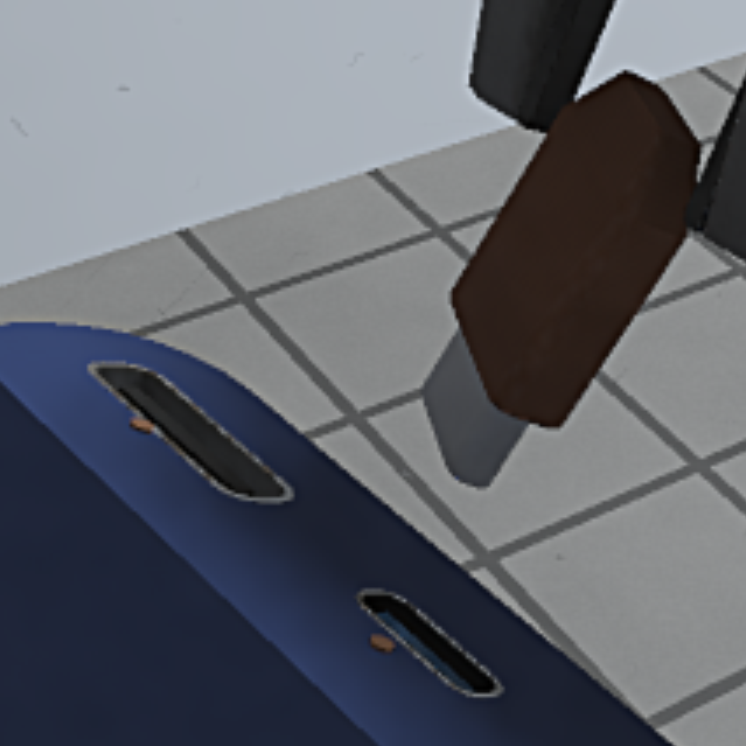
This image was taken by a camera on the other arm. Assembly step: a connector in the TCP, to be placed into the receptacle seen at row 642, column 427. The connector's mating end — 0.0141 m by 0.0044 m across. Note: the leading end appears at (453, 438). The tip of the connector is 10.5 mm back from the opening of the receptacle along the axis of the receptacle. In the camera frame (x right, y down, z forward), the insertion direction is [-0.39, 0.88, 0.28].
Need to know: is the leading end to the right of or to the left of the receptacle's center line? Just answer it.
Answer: Left

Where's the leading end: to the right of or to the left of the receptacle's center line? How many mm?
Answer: Left, 5 mm

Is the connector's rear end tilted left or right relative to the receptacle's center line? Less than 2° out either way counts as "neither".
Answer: Right

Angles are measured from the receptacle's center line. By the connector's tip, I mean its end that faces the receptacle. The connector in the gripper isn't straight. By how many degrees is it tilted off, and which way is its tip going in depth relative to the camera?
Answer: 7.1°, tip away from the camera

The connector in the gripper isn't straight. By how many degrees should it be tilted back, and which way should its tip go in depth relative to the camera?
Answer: 7.1°, tip toward the camera

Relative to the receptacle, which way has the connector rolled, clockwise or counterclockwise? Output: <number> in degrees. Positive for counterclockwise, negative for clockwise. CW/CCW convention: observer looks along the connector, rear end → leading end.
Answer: -24.1

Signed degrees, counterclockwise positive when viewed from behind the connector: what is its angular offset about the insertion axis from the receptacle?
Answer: -24.1

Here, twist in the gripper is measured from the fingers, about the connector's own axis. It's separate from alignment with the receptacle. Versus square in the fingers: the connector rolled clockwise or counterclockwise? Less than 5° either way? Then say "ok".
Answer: Clockwise

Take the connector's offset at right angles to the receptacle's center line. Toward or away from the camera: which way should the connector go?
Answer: Toward the camera

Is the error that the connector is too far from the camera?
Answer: Yes

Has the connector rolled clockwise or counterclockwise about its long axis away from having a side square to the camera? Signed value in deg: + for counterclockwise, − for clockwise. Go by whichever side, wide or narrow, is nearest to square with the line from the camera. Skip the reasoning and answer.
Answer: 29.3

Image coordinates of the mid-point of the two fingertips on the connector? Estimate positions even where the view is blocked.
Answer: (616, 178)

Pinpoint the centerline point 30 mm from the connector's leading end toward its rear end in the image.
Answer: (635, 150)

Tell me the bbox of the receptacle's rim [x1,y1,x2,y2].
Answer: [362, 593, 495, 694]

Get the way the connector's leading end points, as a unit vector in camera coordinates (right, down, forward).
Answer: [-0.52, 0.77, 0.38]

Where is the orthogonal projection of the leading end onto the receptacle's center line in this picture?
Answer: (477, 527)

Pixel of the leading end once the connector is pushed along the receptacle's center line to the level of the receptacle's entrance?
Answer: (408, 543)

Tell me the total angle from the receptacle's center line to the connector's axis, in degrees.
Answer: 11.1°
